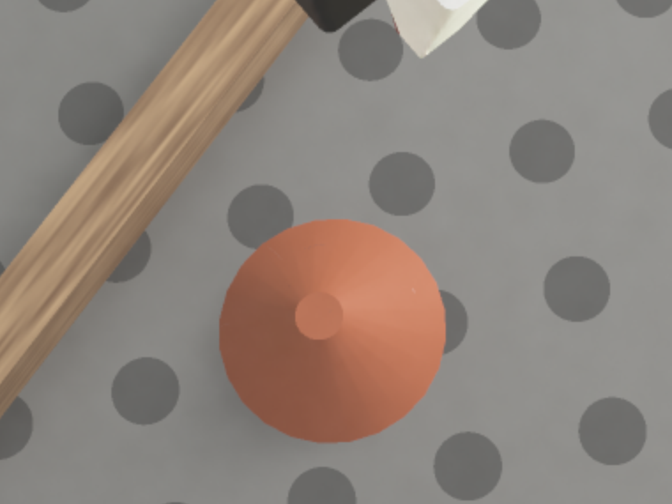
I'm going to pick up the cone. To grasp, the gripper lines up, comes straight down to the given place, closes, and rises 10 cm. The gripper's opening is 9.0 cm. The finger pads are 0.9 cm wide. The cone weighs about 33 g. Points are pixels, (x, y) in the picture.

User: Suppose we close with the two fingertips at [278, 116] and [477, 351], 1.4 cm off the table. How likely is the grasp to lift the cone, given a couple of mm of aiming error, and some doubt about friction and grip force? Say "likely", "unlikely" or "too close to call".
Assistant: unlikely
